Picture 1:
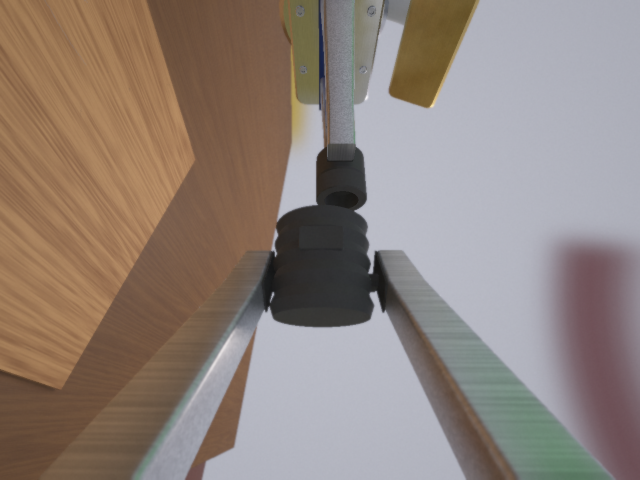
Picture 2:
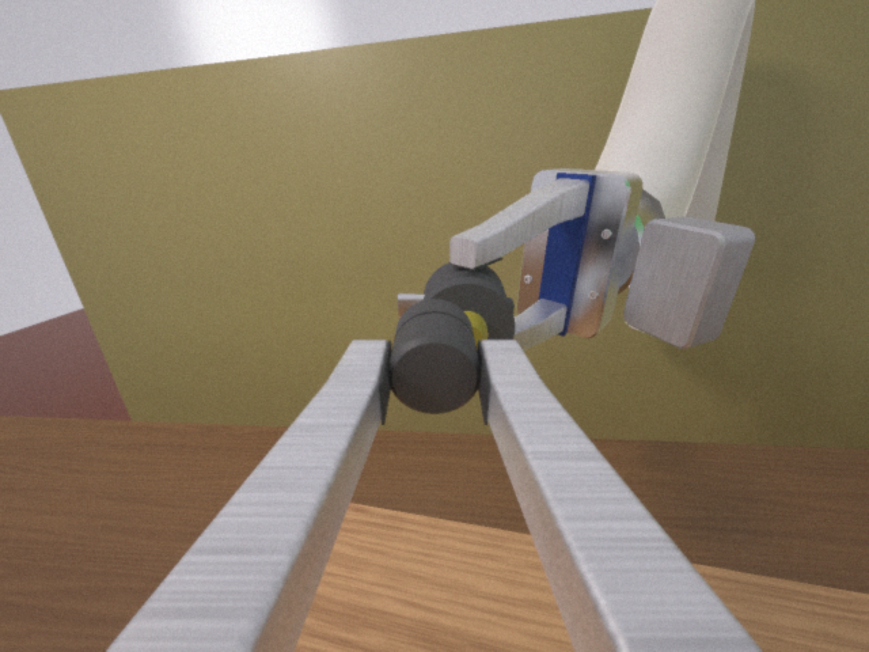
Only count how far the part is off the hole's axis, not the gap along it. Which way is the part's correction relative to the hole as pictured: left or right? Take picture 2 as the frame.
Left
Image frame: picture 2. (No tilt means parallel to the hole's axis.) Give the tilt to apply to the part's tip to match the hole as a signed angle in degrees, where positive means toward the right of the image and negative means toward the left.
+2°
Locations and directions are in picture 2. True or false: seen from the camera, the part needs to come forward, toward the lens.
True
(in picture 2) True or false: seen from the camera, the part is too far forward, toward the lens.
False
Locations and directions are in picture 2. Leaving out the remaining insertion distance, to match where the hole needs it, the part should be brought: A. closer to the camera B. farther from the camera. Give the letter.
A
